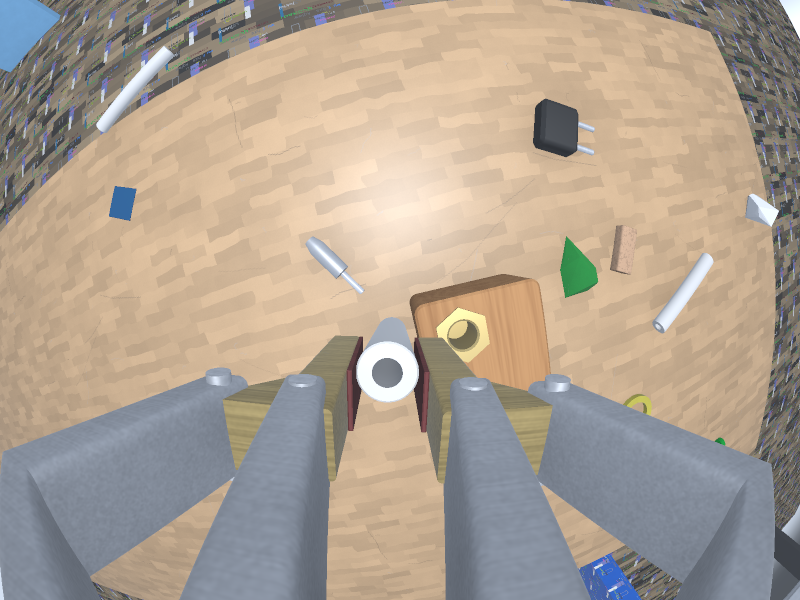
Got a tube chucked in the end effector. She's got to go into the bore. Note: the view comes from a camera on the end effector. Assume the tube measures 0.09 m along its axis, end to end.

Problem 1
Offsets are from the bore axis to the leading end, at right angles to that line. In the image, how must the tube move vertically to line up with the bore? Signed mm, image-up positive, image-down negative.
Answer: -3.8 mm
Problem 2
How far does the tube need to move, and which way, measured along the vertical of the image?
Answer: 3.8 mm toward the bottom
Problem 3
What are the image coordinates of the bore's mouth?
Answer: (463, 335)
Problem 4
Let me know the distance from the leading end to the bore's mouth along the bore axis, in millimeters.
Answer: 5.1 mm
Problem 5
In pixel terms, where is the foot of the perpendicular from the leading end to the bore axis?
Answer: (465, 338)
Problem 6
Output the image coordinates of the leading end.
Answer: (391, 331)
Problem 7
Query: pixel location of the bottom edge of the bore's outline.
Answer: (463, 350)
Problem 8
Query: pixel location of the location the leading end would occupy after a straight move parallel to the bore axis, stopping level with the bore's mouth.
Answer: (391, 329)
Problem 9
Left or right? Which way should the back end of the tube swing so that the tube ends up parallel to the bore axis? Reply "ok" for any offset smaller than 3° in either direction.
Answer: ok
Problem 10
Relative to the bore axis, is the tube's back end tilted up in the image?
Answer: yes
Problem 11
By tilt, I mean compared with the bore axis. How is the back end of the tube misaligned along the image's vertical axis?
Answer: Tilted up
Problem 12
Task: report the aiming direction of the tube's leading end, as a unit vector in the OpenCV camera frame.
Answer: [-0.01, -0.01, 1.00]
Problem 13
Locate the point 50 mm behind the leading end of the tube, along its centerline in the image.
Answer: (390, 346)
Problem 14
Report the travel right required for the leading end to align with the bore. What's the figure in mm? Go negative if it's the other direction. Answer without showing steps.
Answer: +37.0
